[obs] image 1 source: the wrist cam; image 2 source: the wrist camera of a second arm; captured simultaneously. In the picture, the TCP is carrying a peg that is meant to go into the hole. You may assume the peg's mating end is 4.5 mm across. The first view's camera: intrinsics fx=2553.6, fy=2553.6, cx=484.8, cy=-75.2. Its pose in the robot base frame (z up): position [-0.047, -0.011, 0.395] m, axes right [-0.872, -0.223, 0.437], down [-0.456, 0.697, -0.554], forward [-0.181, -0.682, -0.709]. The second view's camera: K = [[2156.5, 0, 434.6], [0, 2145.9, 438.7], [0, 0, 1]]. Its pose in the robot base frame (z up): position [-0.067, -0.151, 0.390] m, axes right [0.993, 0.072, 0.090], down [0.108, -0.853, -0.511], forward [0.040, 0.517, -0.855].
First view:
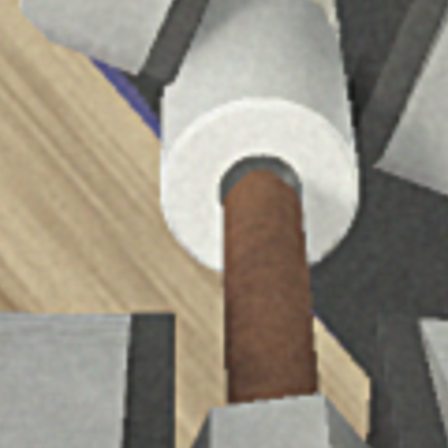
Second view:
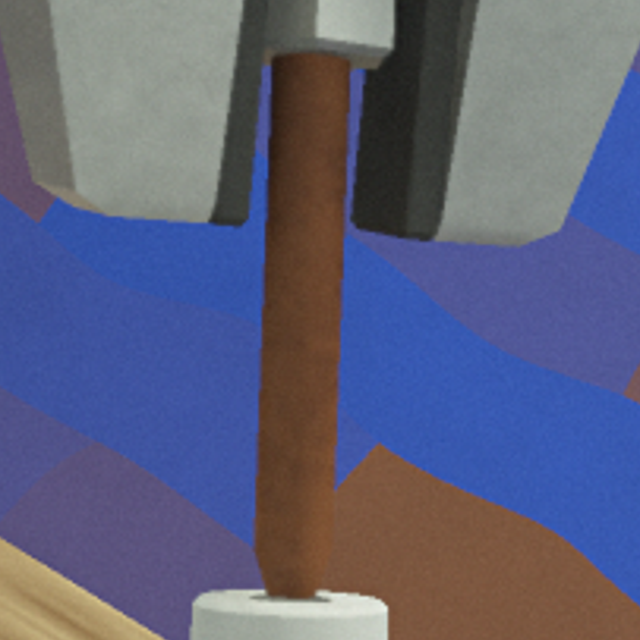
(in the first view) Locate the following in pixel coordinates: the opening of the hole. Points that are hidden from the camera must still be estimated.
(260, 192)
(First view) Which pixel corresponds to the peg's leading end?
(261, 192)
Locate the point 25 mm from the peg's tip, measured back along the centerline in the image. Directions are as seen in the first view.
(274, 417)
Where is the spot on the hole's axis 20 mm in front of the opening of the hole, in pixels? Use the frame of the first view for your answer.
(269, 365)
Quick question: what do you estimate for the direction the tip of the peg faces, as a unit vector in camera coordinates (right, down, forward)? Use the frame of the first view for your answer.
[-0.11, -0.32, 0.94]
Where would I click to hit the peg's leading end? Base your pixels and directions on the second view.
(291, 596)
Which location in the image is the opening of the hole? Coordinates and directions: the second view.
(291, 598)
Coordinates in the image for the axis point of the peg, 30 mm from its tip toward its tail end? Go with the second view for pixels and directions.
(311, 71)
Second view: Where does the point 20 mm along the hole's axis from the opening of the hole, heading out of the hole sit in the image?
(304, 250)
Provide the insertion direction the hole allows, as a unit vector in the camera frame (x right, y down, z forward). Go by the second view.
[-0.04, 1.00, 0.02]
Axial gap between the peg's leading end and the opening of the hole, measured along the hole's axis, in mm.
0 mm
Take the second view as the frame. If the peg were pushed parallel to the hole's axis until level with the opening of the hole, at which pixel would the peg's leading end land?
(291, 598)
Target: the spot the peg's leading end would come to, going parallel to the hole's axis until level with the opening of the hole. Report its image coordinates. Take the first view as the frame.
(261, 191)
